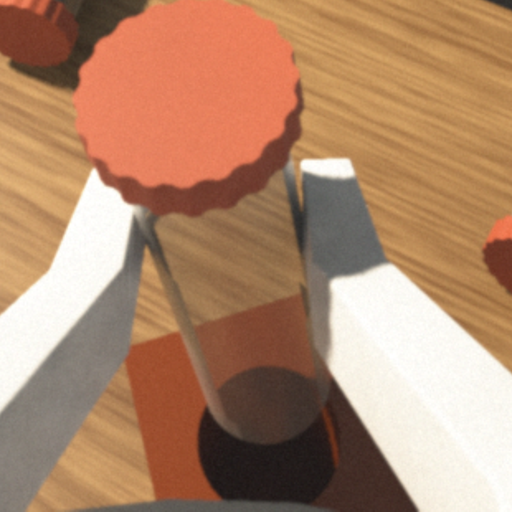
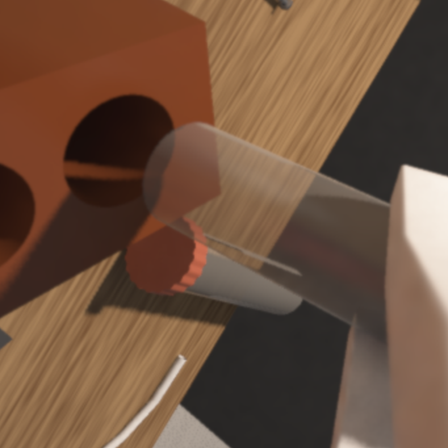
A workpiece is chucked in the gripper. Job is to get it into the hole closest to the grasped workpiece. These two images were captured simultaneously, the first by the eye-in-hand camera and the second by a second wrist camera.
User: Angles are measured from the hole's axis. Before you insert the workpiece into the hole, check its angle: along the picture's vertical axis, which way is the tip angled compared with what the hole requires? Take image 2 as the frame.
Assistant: Down
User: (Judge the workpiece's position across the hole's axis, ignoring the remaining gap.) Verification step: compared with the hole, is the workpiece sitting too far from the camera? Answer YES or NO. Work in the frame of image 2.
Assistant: YES
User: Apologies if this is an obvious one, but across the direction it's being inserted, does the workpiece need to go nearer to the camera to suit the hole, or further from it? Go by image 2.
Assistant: nearer
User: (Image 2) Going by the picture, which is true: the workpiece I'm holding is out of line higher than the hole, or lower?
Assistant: higher
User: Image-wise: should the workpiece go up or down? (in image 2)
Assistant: Down
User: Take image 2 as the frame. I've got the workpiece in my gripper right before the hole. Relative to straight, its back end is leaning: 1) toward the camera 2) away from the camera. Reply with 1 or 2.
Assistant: 1
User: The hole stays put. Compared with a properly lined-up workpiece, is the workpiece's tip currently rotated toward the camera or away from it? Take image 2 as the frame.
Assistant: The tip is rotated 2° away from the camera.
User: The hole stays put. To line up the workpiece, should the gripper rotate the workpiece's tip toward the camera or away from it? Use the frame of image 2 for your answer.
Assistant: Rotate the tip 2° toward the camera.
